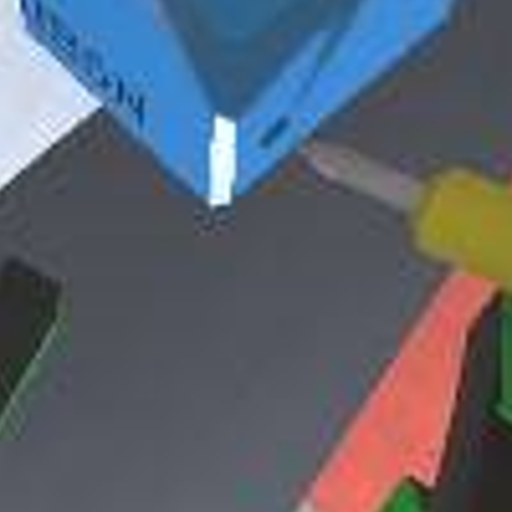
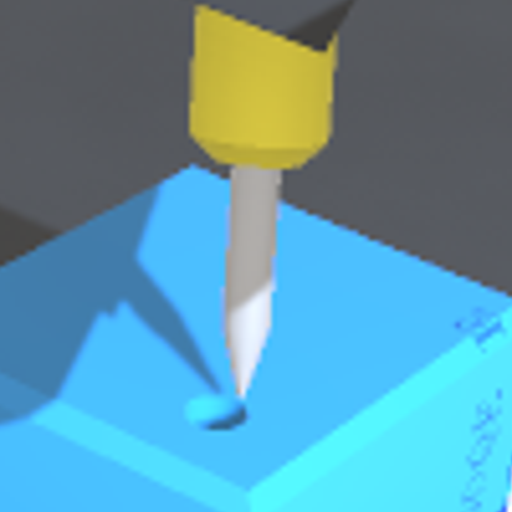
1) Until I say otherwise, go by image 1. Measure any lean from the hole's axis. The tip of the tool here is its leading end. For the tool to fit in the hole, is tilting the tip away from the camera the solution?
No
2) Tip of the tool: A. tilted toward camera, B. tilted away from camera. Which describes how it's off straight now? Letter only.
B
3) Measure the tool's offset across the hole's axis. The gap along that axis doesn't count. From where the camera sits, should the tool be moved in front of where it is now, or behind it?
in front
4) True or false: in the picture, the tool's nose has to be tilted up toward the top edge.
True
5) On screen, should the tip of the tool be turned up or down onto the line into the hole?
up
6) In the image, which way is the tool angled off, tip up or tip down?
Tip down
